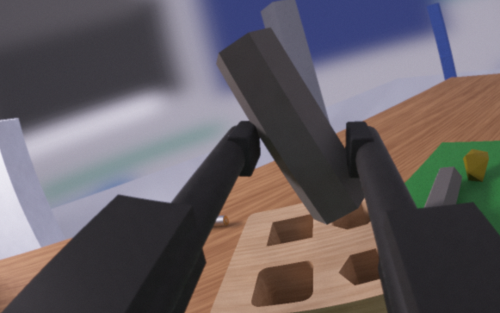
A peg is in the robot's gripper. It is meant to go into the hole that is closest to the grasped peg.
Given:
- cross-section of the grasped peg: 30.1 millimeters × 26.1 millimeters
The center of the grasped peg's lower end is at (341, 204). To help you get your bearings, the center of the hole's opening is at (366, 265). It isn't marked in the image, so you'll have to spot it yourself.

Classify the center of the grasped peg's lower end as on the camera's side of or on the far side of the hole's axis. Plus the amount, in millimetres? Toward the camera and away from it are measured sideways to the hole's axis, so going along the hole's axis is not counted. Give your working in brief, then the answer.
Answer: Tip at (341, 204), hole at (366, 265)
Gap along the axis ≈ 44.0 mm
Pushed straight in, it lands at (362, 272)
Its miss has a component of 4.7 px towards the camera
Scale that way ≈ 1.19 px/mm
Offset = 4.7 / 1.19 = 3.9 mm
Answer: Camera's side, 3.9 mm

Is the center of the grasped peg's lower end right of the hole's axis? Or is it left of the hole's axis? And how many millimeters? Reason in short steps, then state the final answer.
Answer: Tip at (341, 204), hole at (366, 265)
Gap along the axis ≈ 44.0 mm
Pushed straight in, it lands at (362, 272)
Its miss has a component of 5.6 px left
Scale that way ≈ 1.91 px/mm
Offset = 5.6 / 1.91 = 2.9 mm
Answer: Left, 2.9 mm

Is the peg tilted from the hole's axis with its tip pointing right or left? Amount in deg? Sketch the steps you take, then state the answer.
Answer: Tip at (341, 204)
50 mm back along its center line: (282, 112)
If it were straight, that would be at (311, 101)
The difference has a component of 31.7 px left
At about 2.34 px/mm, that's 31.7 / 2.34 = 13.5 mm
Its back end leans asin(13.5 / 50) = 16° that way, so its tip points right
Answer: Right, 16 degrees

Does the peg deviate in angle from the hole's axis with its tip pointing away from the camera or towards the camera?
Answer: Towards

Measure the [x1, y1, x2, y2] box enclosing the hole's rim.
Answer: [339, 249, 392, 284]

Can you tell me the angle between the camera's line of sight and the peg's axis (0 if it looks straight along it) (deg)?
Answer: 69 degrees

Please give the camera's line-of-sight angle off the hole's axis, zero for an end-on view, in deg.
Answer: 49 degrees

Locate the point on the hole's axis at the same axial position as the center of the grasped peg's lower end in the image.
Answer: (346, 199)
